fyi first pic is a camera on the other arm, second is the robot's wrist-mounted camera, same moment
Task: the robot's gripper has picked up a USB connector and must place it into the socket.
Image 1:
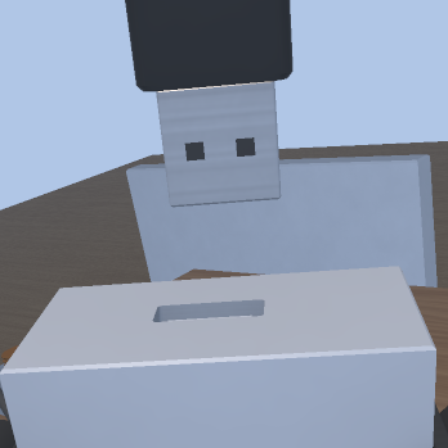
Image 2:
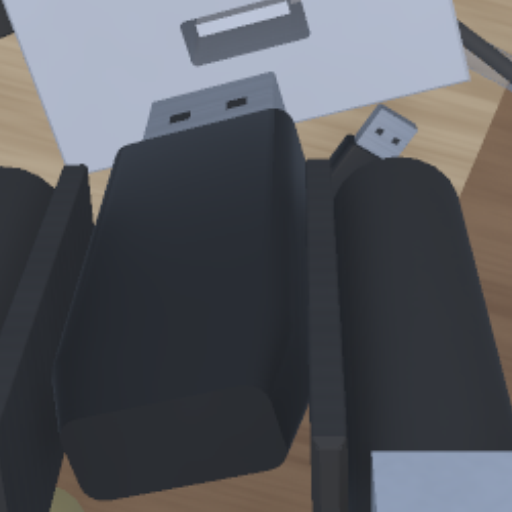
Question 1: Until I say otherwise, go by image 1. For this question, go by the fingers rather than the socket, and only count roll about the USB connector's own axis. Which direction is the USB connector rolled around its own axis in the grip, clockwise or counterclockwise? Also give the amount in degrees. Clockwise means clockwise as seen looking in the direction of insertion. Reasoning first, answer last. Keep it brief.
Across its tip, its midline runs from (172, 202) to (281, 194)
Square in the fingers, that would run from (175, 199) to (279, 197)
So it's rolled about 14° counterclockwise
Answer: counterclockwise, 14°

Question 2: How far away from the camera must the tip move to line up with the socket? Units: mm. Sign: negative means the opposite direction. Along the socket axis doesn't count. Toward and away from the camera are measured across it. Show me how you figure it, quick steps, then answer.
Image 1: tip at (226, 198), socket at (209, 310)
Image 2: tip at (218, 107), socket at (244, 30)
Let g be the gap along the axis, d the offset away from image 1's camera, and s the offset to the right in image 1
s ≈ 3.1 mm
In image 1 it looks 12.0 mm out along the axis: 0.93 g + 0.36 d - 0.01 s = 12.0
In image 2 it looks 7.4 mm out along the axis: 0.34 g + 0.84 d + 0.43 s = 7.4
Solving: g = 12.0 mm, d = 2.4 mm
Answer: -2.4

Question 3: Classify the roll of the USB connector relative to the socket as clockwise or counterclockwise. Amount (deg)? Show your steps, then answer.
Across its tip, its midline runs from (172, 202) to (281, 194)
Matched to the socket, that would run from (172, 202) to (281, 194)
So it's rolled about 0°
Answer: 0°

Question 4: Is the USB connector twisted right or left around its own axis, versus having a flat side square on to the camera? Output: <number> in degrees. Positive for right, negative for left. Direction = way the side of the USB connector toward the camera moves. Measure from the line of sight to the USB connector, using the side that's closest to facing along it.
-4
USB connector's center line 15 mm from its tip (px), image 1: (213, 50)
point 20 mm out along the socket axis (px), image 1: (190, 128)
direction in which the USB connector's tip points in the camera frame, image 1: [0.09, 0.88, 0.46]
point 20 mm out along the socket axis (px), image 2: (236, 109)
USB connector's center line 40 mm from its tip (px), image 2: (185, 352)
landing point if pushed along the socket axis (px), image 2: (225, 60)
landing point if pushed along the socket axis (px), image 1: (235, 300)

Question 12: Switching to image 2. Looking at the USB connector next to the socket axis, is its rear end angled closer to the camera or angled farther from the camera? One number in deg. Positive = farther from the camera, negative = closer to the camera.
0

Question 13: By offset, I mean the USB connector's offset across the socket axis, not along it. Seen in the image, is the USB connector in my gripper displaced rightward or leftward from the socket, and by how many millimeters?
Leftward, 1.6 mm

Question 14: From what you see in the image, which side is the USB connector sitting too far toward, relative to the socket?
The left
